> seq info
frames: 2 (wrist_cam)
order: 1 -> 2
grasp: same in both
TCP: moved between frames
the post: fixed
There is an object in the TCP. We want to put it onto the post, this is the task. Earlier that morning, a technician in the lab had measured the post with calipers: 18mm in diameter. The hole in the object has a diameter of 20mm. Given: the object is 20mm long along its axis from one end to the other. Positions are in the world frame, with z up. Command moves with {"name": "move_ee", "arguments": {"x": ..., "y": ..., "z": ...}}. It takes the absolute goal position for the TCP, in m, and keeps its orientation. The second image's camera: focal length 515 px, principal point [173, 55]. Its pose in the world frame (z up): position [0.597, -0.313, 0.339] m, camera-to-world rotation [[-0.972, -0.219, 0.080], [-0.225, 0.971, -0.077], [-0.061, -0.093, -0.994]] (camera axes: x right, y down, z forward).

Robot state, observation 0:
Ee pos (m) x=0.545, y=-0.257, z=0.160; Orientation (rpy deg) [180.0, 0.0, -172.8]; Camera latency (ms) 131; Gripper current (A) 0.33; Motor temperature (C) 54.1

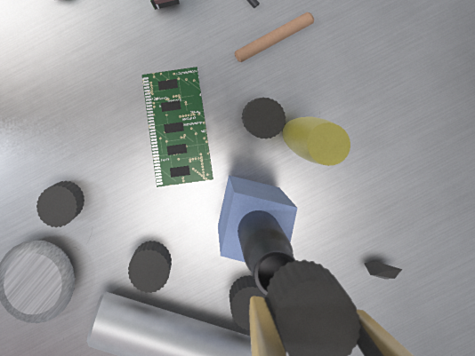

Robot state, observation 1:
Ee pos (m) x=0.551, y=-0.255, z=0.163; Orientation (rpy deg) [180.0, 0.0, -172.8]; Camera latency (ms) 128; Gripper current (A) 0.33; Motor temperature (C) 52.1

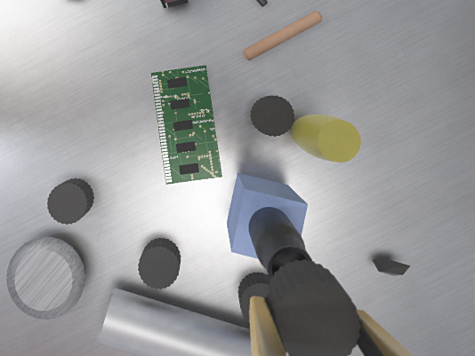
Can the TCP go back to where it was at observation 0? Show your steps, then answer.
Now at x=0.551, y=-0.255, z=0.163
Move by x=-0.006, y=-0.002, z=-0.003
x: 0.551 - 0.006 = 0.545
y: -0.255 - 0.002 = -0.257
z: 0.163 - 0.003 = 0.160
=> {"name": "move_ee", "arguments": {"x": 0.545, "y": -0.257, "z": 0.160}}
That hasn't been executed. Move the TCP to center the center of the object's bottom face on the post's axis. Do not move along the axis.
{"name": "move_ee", "arguments": {"x": 0.551, "y": -0.256, "z": 0.163}}
